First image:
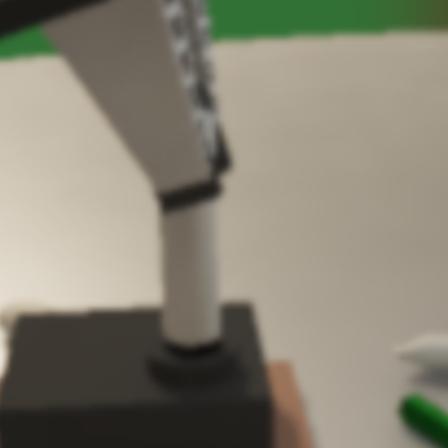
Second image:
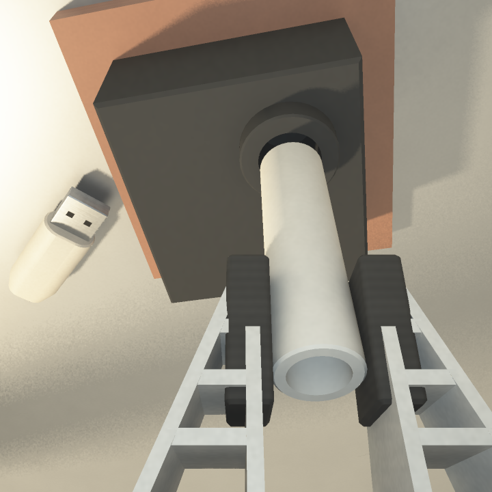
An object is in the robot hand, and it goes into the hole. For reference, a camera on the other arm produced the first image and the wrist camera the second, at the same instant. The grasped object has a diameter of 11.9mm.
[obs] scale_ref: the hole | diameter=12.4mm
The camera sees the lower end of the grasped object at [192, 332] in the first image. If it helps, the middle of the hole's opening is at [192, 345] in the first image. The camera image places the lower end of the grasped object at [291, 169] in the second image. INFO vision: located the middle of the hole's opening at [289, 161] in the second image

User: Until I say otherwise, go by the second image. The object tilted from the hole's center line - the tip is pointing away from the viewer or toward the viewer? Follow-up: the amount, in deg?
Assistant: 0°
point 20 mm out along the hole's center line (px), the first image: [189, 256]
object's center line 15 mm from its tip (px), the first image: [189, 265]
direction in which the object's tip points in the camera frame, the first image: [0.03, 0.89, 0.45]
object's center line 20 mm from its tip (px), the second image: [300, 237]
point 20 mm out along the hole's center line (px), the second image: [298, 225]
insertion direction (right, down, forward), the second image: [0.00, -0.65, 0.76]
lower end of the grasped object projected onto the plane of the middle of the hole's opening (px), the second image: [290, 161]
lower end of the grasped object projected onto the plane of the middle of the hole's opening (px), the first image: [192, 345]
